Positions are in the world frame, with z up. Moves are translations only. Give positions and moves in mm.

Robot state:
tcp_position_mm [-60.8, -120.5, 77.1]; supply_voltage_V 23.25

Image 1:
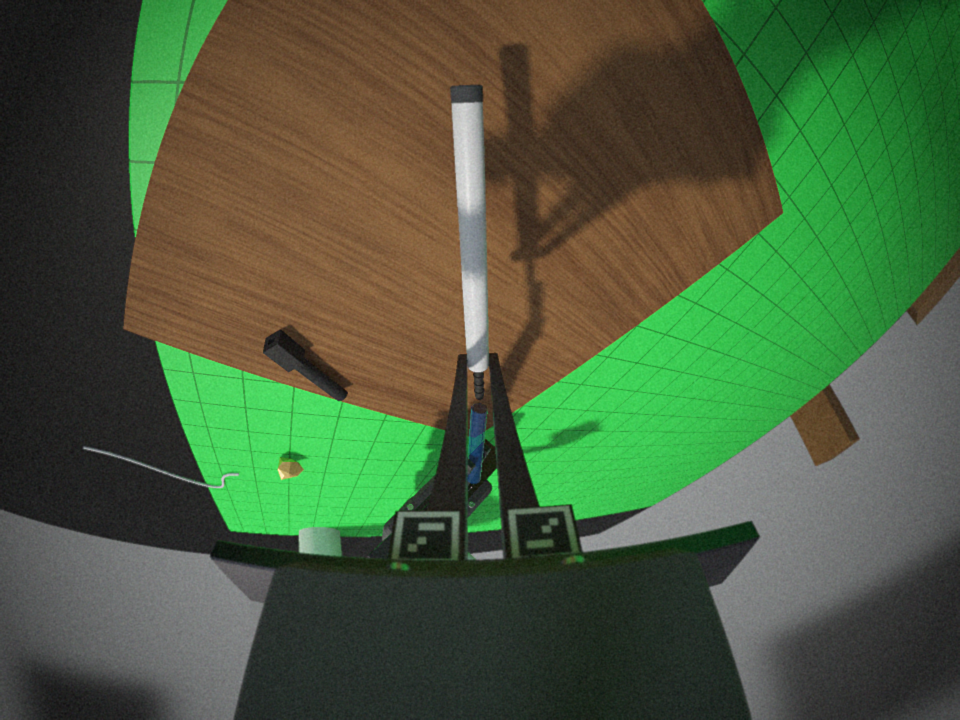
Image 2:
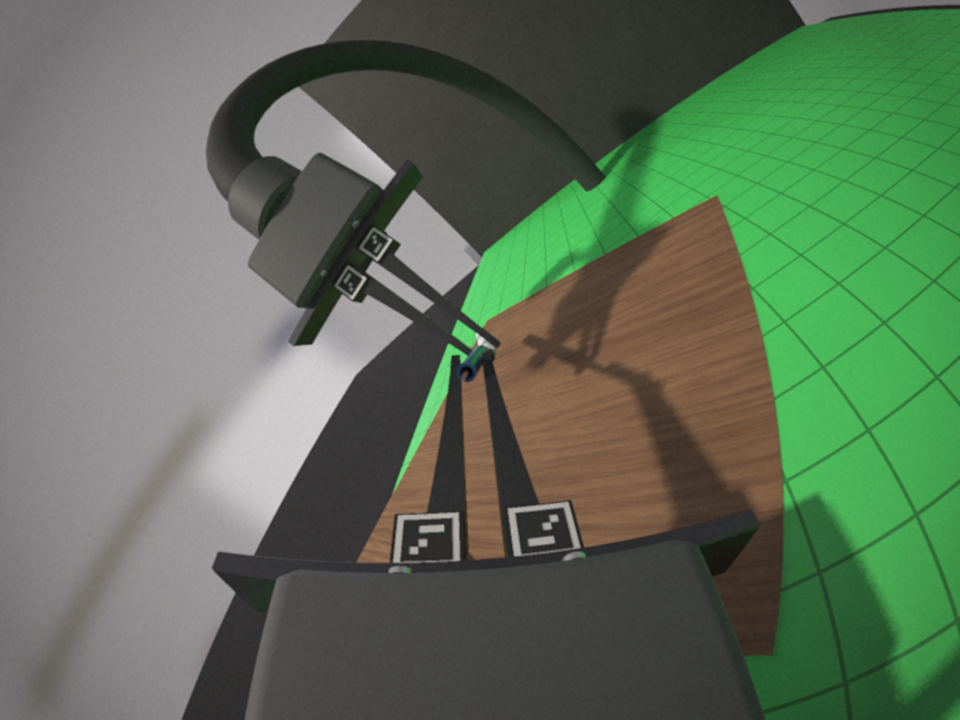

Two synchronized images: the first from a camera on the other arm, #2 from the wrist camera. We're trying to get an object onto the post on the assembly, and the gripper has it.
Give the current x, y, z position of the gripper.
[-60.8, -120.5, 77.1]
